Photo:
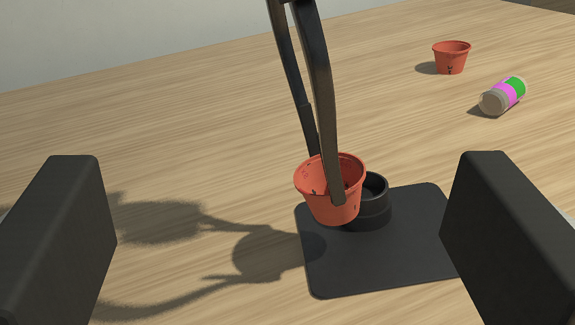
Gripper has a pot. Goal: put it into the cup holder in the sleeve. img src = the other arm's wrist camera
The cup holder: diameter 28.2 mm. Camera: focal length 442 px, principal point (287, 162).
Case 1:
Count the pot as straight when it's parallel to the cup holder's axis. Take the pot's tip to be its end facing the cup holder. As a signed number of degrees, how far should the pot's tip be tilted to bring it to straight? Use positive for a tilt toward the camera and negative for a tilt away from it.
+3°
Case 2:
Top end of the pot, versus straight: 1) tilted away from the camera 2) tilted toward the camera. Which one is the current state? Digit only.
2
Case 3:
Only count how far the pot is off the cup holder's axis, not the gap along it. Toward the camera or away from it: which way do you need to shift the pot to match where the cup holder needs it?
Away
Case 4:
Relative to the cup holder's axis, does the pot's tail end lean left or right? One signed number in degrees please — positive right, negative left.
-5
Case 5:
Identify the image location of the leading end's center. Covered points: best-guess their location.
(336, 209)
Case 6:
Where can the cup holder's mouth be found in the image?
(361, 184)
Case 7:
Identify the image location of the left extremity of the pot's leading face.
(313, 212)
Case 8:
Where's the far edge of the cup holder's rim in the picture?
(360, 171)
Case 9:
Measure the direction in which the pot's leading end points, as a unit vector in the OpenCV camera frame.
[0.20, 0.81, 0.56]
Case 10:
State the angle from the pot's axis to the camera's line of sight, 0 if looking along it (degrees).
49
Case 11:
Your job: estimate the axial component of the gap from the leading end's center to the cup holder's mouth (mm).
4.1
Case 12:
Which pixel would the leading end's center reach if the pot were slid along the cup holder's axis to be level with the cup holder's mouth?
(336, 215)
